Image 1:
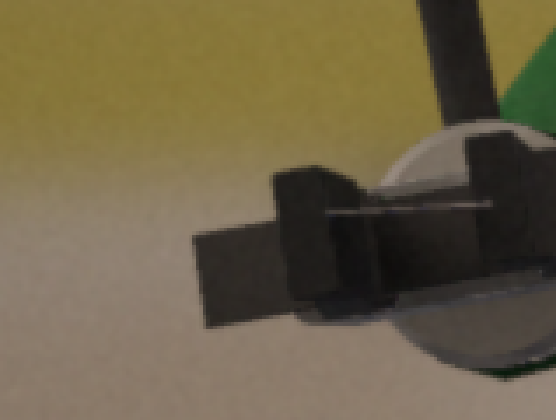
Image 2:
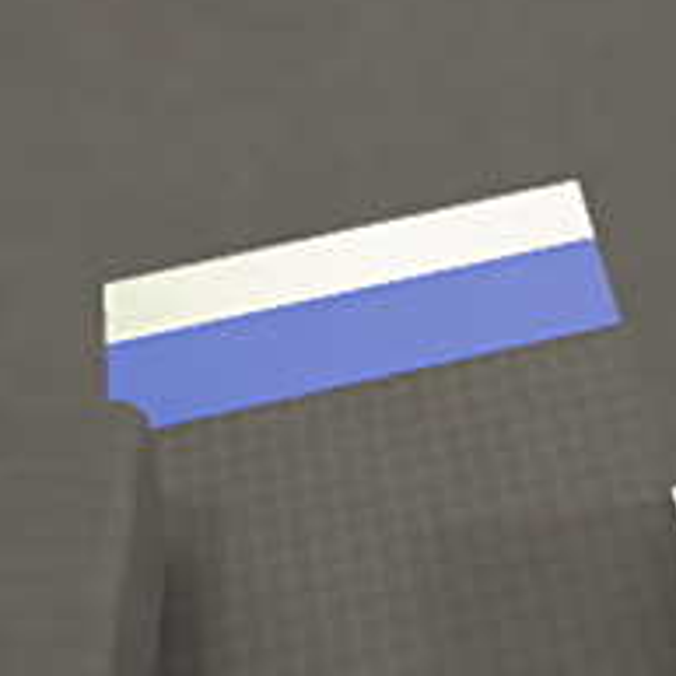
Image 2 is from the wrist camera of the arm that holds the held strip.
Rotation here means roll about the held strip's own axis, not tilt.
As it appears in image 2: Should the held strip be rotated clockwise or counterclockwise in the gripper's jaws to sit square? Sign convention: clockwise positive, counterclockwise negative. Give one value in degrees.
7

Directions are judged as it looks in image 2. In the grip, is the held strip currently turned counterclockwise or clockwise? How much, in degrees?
Counterclockwise, 7°

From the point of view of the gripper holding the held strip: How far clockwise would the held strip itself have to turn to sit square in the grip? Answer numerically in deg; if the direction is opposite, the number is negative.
7

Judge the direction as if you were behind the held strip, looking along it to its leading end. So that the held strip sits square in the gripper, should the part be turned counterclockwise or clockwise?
Clockwise
